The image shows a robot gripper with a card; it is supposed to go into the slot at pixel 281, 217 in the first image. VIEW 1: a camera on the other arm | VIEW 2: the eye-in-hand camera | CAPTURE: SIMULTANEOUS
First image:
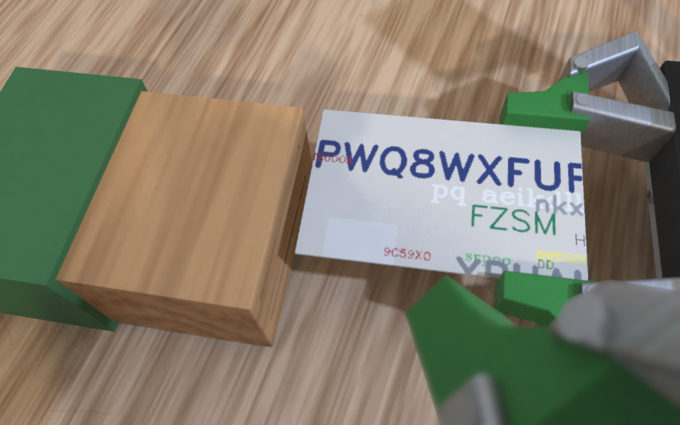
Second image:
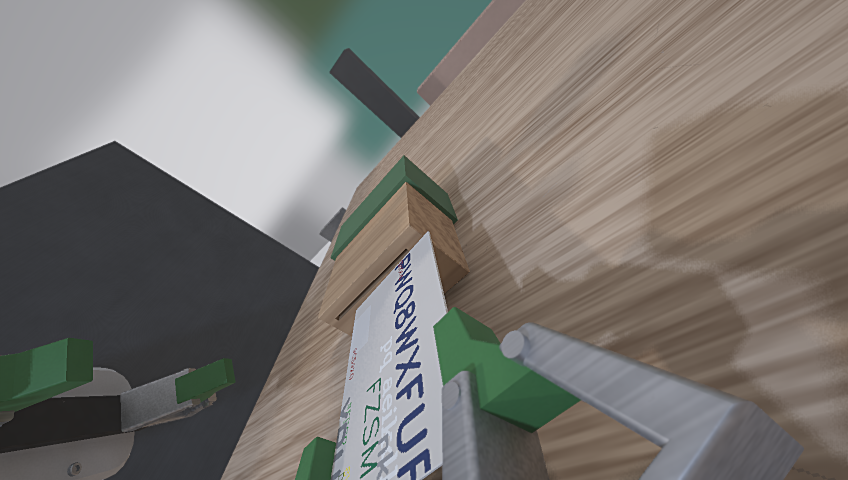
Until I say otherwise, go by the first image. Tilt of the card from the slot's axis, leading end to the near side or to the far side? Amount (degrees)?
1 degree to the near side
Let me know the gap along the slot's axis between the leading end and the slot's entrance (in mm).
6
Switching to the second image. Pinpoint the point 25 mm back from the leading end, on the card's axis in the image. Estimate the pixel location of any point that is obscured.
[390, 310]
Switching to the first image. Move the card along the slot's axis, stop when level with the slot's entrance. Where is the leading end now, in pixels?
[292, 175]
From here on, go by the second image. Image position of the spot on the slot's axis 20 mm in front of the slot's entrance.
[366, 315]
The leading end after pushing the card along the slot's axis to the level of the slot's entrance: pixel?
[390, 265]
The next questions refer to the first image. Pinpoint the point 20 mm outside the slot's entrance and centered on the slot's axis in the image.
[343, 225]
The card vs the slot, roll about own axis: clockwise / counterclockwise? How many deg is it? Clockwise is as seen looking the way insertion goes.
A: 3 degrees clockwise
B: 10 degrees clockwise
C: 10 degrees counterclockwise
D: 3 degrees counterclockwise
D
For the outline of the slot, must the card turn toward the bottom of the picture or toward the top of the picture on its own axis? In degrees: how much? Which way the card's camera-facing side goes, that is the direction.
3 degrees up
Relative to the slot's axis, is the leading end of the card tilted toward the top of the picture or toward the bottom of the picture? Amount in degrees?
1 degree down
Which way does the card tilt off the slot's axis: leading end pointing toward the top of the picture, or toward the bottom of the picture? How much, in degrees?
1 degree down
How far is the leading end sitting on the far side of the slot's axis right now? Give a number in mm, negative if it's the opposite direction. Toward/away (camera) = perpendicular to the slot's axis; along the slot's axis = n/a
8
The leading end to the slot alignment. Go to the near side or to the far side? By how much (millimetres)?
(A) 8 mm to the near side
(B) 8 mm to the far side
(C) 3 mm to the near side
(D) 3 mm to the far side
A
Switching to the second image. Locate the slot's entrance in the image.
[370, 286]
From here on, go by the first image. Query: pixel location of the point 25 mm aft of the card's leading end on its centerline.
[386, 184]
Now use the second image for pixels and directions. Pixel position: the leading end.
[390, 273]
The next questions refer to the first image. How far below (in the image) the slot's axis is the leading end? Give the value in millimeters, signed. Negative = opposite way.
-14
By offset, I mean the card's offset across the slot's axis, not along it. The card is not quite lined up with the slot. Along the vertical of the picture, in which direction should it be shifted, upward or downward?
Downward
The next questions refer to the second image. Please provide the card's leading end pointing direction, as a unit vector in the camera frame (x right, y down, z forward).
[-0.09, -0.48, 0.87]
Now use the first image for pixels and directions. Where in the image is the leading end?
[309, 177]
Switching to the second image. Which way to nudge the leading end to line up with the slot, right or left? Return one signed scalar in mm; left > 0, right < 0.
9
